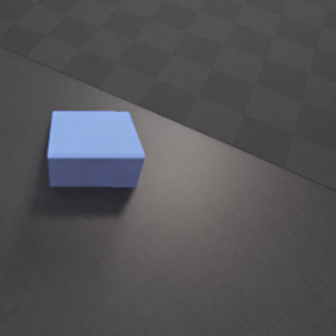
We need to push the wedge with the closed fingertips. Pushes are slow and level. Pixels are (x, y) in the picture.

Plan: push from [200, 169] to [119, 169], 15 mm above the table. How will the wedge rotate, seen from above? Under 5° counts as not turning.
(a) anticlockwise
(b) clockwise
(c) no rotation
b
